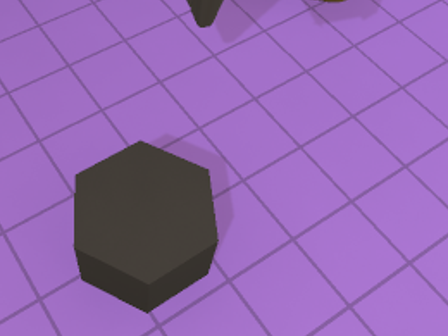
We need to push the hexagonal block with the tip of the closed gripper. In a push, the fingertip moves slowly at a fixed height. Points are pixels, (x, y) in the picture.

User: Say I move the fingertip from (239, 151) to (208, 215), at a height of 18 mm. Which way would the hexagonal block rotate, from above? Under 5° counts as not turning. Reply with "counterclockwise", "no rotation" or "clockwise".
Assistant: clockwise

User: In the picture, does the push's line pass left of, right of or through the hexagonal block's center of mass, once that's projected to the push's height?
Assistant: Right of it

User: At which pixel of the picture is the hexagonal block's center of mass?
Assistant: (143, 226)

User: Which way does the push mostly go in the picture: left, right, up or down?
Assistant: down
